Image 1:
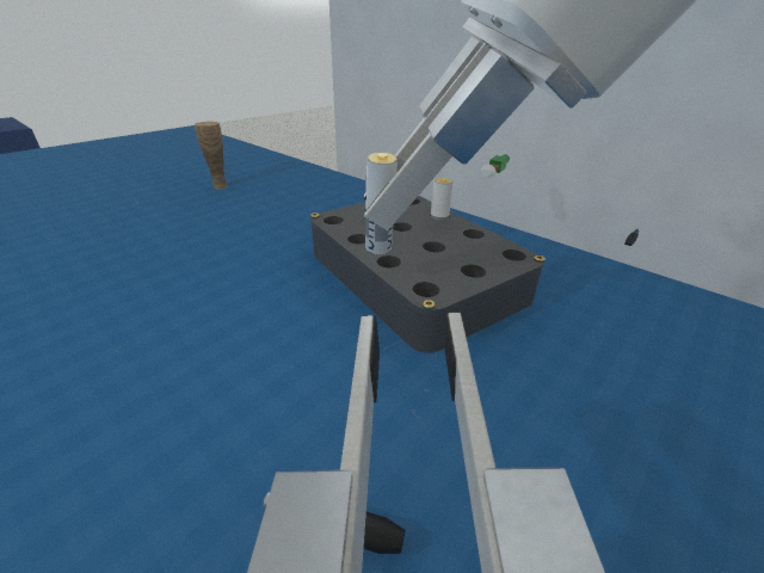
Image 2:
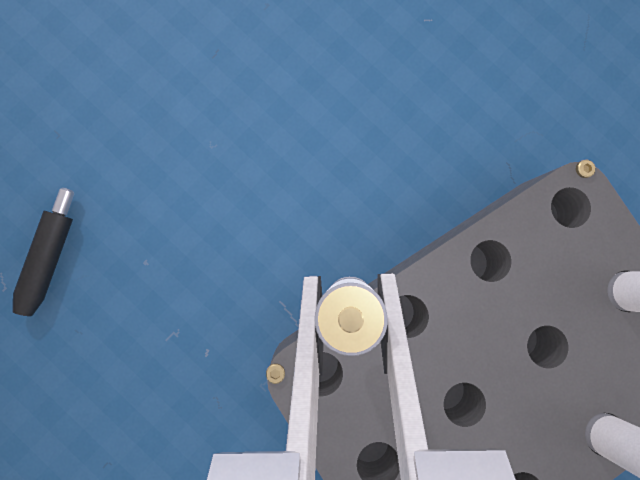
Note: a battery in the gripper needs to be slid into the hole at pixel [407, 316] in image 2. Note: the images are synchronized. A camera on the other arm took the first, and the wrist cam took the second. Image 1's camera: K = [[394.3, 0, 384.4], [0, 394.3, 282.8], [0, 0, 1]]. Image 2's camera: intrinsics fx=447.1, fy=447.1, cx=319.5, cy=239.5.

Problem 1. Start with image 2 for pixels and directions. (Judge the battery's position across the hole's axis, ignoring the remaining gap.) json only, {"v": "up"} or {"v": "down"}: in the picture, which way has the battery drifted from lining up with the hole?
{"v": "up"}
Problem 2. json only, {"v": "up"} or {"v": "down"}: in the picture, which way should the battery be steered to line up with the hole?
{"v": "down"}
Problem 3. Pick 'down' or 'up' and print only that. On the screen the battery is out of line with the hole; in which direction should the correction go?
down
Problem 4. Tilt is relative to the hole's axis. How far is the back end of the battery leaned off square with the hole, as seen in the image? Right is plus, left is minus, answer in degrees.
-6°
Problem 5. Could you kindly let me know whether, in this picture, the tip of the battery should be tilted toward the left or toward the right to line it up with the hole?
The tip should be tilted toward the left.
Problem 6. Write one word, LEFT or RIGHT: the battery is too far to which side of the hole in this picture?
LEFT
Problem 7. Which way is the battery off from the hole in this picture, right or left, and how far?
Left, 23.1 mm
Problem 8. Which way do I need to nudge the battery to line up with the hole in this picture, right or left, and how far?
Right, 23.1 mm
